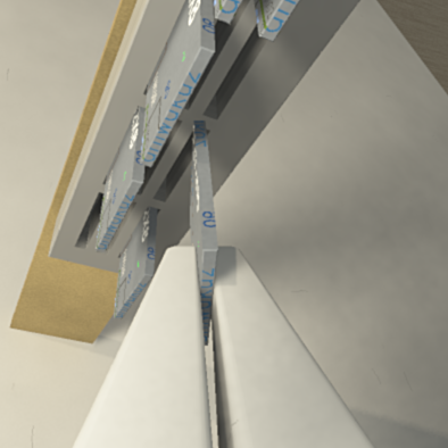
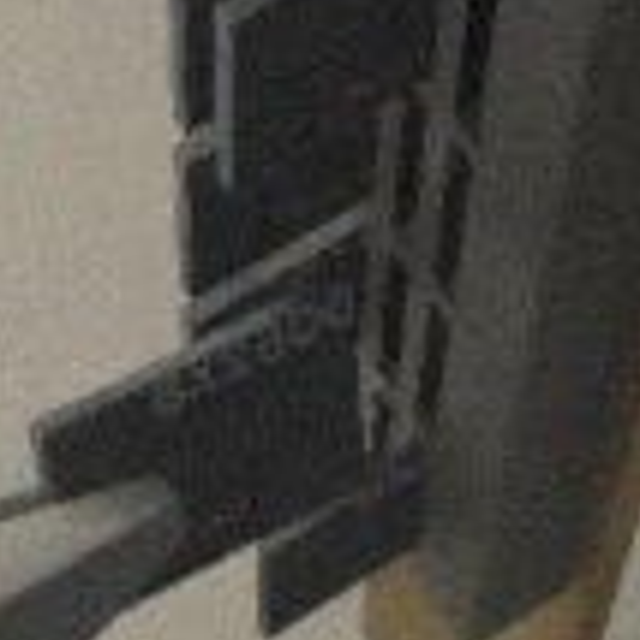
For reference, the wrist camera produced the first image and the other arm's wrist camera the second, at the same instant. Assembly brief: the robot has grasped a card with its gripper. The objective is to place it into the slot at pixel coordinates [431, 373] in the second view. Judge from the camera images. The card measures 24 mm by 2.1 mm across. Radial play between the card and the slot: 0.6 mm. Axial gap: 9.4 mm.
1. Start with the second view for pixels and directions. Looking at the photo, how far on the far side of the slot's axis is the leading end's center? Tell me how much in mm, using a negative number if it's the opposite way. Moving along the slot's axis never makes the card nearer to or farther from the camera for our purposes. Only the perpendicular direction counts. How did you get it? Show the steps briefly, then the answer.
The second view: leading end at [354, 379], slot at [431, 373]
The first view: leading end at [196, 171], slot at [179, 167]
Let g be the gap along the axis, d the offset away from the second view's camera, and s the offset downward in the second view
s ≈ -3.2 mm
In the second view it looks 6.3 mm out along the axis: 0.95 g + 0.31 d = 6.3
In the first view it looks 3.5 mm across the axis (right is positive): -0.68 d + 0.73 s = 3.5
Solving: g = 9.4 mm, d = -8.6 mm
So: -8.6
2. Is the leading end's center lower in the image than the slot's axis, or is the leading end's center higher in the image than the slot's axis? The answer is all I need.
Higher
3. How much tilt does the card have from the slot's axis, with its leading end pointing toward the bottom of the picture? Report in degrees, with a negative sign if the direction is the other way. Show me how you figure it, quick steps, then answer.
Leading end at [354, 379]
20 mm back along its center line: [169, 474]
If it were straight, that would be at [171, 491]
The difference has a component of 15.1 px toward the top of the picture
At about 11.24 px/mm, that's 15.1 / 11.24 = 1.3 mm
Its back end leans asin(1.3 / 20) = 4° that way, so its leading end points toward the bottom of the picture
So: 4
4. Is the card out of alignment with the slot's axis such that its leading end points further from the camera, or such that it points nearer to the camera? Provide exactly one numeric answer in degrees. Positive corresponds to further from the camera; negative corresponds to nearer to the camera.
7
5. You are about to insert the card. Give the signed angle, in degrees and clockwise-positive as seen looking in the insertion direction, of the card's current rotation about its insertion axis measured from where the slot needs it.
-22°
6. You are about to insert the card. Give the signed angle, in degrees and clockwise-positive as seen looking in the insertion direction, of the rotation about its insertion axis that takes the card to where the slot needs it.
+22°
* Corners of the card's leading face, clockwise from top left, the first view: [193, 119], [205, 119], [199, 215], [189, 215]
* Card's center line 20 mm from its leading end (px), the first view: [201, 245]
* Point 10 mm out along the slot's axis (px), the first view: [178, 201]
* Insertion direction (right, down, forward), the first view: [0.03, -0.78, 0.62]
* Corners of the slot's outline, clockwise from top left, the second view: [429, 297], [450, 324], [433, 442], [414, 418]
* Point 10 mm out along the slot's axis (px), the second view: [345, 426]
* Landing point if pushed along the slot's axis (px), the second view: [438, 328]
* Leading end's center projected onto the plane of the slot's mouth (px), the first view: [196, 139]
